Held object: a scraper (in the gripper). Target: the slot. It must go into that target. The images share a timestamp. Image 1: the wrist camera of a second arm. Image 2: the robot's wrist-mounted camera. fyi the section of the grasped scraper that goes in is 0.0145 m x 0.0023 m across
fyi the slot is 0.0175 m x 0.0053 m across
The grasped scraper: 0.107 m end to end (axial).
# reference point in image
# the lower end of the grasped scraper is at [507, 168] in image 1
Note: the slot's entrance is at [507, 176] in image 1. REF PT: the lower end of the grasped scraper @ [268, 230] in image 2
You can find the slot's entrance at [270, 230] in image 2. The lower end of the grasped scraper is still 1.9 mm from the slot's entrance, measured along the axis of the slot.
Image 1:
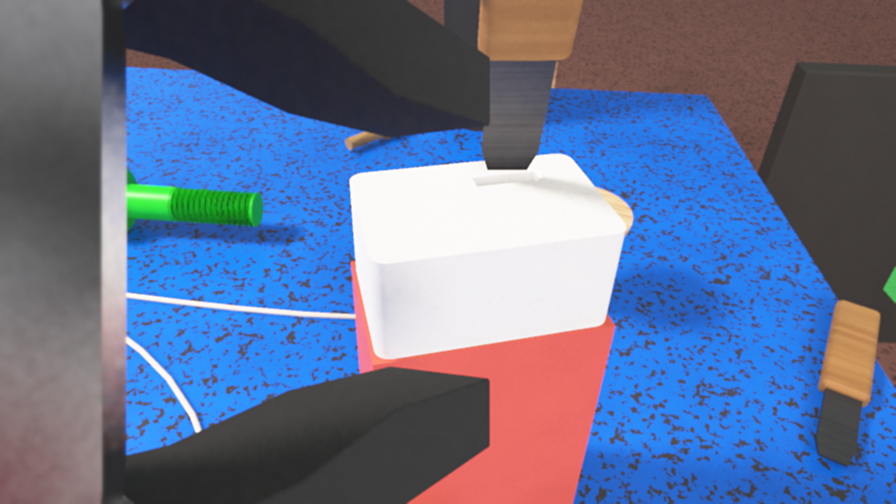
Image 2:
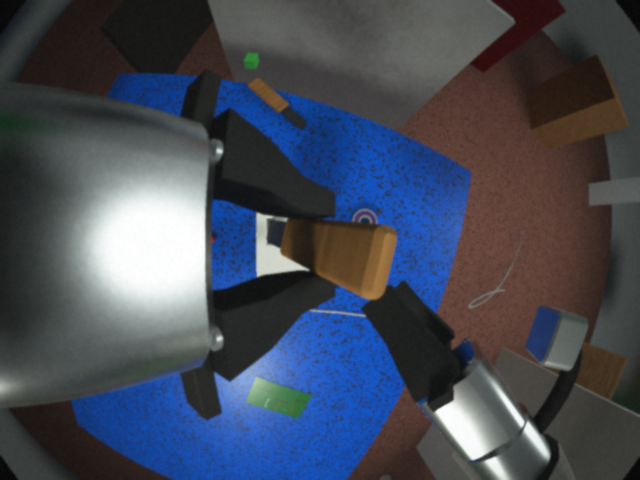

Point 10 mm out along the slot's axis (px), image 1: [510, 143]
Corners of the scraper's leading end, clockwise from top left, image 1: [487, 167], [526, 167], [527, 170], [487, 170]
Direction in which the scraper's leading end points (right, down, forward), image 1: [-0.01, 0.52, 0.85]
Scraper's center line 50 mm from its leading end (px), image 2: [297, 239]
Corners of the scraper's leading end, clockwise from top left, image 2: [269, 222], [271, 223], [267, 238], [266, 238]
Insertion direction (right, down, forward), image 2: [-0.12, -0.04, 0.99]
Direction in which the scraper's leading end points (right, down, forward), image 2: [-0.47, -0.13, 0.87]
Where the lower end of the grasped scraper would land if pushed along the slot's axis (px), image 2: [269, 230]
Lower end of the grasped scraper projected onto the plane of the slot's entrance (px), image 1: [506, 175]
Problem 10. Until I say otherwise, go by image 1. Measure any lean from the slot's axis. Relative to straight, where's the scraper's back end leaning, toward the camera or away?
It's leaning toward the camera.
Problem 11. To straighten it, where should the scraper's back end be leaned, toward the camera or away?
It should be leaned away from the camera.
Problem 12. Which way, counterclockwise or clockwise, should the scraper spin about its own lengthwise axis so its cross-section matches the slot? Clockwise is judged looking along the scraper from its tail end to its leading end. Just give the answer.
Counterclockwise
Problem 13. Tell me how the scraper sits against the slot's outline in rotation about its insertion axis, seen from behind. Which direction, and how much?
Clockwise, 13 degrees
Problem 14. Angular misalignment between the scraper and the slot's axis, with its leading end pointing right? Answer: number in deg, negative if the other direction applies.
-2
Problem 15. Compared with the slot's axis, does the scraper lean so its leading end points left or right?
Left
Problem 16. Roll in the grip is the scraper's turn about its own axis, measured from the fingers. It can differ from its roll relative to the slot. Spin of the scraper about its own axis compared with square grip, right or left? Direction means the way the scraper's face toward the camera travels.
Left
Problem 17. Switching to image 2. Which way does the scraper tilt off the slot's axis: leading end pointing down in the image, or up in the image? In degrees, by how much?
Up, 6°
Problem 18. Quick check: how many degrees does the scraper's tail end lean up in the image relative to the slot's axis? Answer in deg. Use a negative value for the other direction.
-6
